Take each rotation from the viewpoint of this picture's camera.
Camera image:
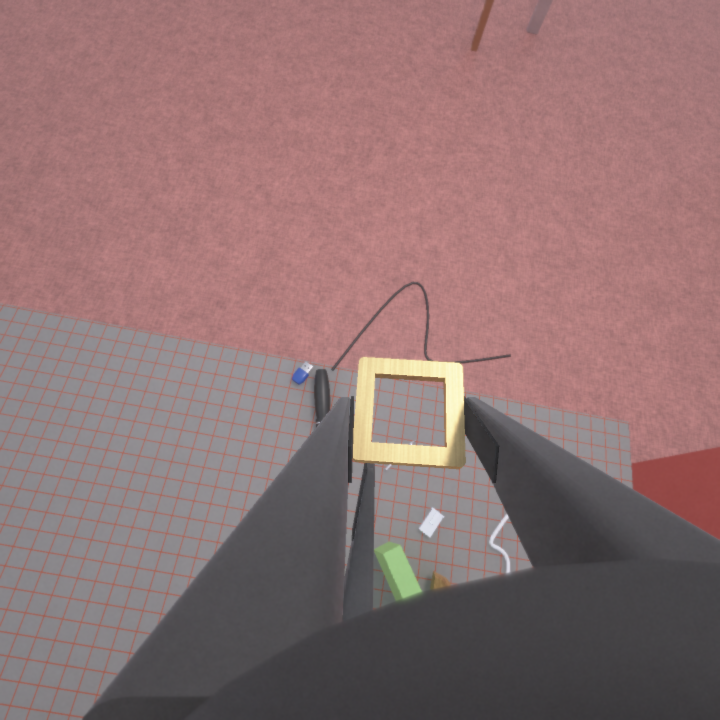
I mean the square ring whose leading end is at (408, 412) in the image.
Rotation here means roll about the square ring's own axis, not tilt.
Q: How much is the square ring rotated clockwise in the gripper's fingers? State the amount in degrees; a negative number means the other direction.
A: 4
